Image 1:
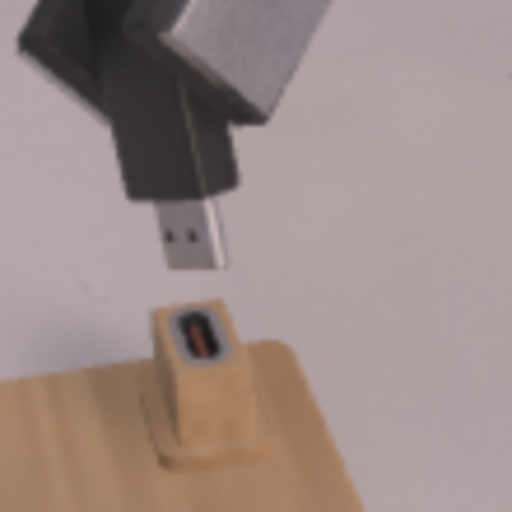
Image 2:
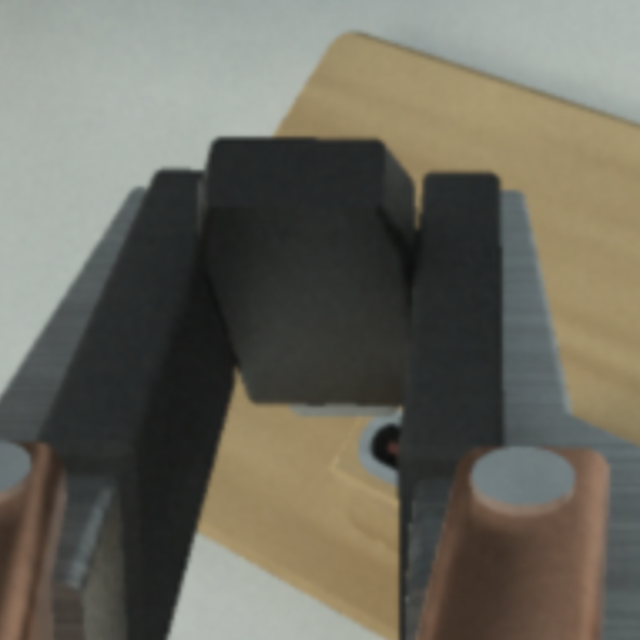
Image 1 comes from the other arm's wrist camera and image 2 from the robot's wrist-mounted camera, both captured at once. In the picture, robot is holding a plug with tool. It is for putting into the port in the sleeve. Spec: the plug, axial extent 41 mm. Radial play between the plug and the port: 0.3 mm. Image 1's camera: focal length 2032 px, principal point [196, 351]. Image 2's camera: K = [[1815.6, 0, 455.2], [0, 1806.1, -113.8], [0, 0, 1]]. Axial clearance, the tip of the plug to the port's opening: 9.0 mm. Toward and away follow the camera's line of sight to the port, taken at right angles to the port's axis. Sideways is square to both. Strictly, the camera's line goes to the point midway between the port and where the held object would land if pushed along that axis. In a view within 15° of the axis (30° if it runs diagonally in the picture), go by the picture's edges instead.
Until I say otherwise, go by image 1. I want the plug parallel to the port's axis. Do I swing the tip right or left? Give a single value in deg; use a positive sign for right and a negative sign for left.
-8

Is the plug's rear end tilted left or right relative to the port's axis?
left

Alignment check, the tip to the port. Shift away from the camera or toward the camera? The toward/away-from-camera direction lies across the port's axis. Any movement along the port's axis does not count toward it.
away

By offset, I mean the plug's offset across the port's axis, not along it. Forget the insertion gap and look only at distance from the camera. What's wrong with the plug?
Too close to the camera.

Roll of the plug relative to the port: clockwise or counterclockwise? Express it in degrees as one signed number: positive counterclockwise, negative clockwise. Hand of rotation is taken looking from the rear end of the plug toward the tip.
29

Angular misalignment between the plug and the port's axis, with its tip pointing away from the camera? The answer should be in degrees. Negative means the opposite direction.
-20

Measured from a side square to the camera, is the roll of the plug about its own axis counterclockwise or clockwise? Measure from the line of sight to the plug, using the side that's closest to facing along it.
counterclockwise

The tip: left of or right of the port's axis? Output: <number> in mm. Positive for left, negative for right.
0

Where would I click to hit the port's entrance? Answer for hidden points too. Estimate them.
[199, 335]

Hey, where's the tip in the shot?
[198, 267]

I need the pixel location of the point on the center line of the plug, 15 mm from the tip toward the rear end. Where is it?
[165, 110]

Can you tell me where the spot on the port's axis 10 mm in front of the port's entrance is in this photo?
[193, 245]

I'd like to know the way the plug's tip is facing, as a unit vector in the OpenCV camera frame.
[0.21, 0.96, 0.21]

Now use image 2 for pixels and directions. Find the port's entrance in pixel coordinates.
[419, 458]

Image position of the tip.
[344, 400]

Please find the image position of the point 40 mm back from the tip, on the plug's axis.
[297, 178]

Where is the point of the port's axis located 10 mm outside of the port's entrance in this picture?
[366, 408]

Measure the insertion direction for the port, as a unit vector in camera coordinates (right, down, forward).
[0.36, 0.59, 0.72]

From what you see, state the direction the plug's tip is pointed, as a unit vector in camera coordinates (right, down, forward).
[0.01, 0.54, 0.84]

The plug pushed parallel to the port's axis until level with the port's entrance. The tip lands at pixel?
[392, 445]

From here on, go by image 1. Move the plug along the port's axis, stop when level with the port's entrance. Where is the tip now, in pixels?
[204, 349]
